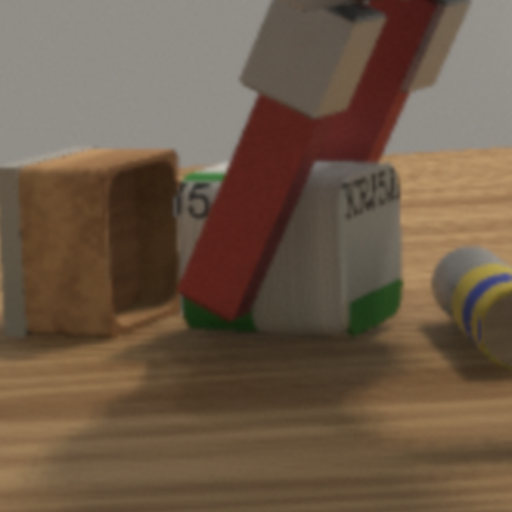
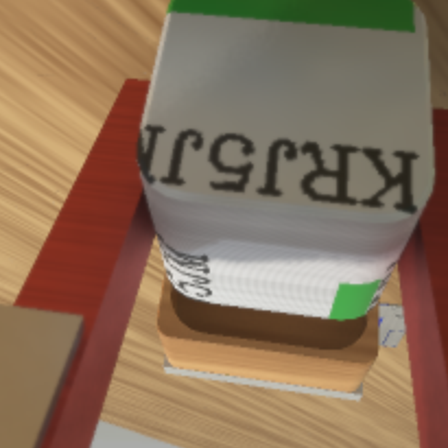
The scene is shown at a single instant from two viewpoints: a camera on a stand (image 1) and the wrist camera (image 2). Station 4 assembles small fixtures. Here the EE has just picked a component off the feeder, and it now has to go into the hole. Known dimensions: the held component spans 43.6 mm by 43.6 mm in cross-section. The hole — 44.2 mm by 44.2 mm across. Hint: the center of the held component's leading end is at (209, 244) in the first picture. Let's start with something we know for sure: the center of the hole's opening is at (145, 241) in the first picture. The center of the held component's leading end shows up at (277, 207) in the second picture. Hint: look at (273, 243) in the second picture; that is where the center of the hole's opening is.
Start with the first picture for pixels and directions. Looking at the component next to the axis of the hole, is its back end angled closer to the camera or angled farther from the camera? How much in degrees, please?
0.0 degrees

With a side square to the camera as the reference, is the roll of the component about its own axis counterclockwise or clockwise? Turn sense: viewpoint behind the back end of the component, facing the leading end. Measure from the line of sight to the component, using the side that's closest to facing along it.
Counterclockwise

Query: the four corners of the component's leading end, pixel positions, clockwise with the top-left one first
(174, 180), (237, 161), (243, 303), (181, 330)

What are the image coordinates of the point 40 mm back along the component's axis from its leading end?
(344, 247)

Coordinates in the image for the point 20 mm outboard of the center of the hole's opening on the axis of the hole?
(208, 243)

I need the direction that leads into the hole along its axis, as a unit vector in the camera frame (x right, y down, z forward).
[-0.84, -0.03, 0.54]

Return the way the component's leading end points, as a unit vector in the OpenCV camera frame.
[-0.84, -0.03, 0.54]

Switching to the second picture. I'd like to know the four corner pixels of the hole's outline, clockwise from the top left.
(194, 150), (370, 168), (368, 355), (164, 327)

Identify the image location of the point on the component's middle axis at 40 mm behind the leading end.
(286, 107)

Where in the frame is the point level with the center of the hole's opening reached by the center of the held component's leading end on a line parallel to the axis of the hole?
(274, 243)

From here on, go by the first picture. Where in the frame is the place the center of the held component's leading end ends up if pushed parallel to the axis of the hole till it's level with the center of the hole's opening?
(144, 242)
